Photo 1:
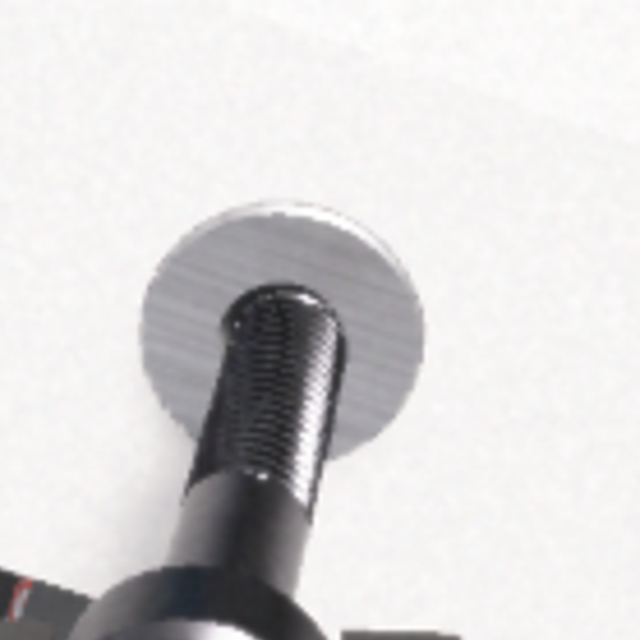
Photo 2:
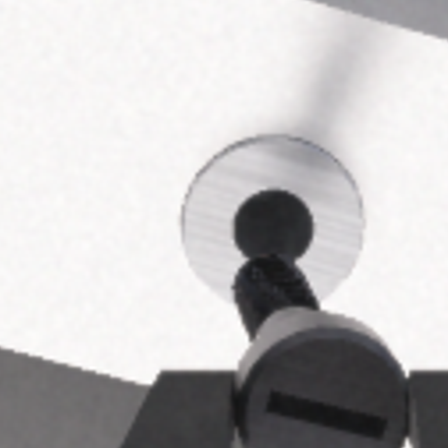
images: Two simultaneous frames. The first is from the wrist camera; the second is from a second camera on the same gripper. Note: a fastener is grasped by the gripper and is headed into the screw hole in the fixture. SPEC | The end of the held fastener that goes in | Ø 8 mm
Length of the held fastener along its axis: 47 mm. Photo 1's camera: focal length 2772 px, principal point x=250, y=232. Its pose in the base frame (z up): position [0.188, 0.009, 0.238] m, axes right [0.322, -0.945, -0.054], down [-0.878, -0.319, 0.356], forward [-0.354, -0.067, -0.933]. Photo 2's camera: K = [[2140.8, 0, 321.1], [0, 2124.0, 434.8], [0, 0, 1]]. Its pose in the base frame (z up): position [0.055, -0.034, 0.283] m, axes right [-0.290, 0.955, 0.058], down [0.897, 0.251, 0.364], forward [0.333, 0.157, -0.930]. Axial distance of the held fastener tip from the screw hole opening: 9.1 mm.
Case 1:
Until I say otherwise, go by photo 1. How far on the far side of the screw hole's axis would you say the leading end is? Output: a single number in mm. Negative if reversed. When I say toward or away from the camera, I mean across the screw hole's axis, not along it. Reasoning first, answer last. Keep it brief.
Photo 1: leading end at x=289, y=343, screw hole at x=281, y=341
Photo 2: leading end at x=268, y=287, screw hole at x=273, y=228
Let g be the gap along the axis, d the offset away from photo 1's camera, and s the offset to the right in photo 1
s ≈ 0.6 mm
In photo 1 it looks 0.0 mm out along the axis: 0.4 g + 0.92 d = 0.0
In photo 2 it looks 6.1 mm out along the axis: 0.27 g - 0.95 d - 0.17 s = 6.1
Solving: g = 9.1 mm, d = -3.9 mm
=> -3.9
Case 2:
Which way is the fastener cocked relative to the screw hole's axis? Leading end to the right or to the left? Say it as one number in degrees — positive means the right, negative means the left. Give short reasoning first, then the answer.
Leading end at x=289, y=343
30 mm back along its center line: x=229, y=581
If it were straight, that would be at x=267, y=553
The difference has a component of 35.2 px to the left
At about 17.73 px/mm, that's 35.2 / 17.73 = 2.0 mm
Its tail end leans asin(2.0 / 30) = 4° that way, so its leading end points to the right
=> 4
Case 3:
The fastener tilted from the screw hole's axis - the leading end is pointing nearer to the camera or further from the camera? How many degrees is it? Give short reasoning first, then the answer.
Leading end at x=289, y=343
30 mm back along its center line: x=229, y=581
If it were straight, that would be at x=267, y=553
The difference has a component of 34.1 px further from the camera
At about 15.77 px/mm, that's 34.1 / 15.77 = 2.2 mm
Its tail end leans asin(2.2 / 30) = 4° that way, so its leading end points nearer to the camera
=> 4° nearer
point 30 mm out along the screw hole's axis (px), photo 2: x=284, y=314
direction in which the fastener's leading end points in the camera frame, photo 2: [-0.13, -0.30, 0.95]
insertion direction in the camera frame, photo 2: [-0.06, -0.36, 0.93]
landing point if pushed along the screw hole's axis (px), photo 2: x=265, y=262
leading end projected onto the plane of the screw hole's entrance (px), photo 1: x=295, y=291
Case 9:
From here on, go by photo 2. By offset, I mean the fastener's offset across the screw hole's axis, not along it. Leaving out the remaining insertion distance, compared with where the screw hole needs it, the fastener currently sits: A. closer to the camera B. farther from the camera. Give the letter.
B
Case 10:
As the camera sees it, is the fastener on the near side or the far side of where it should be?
the far side
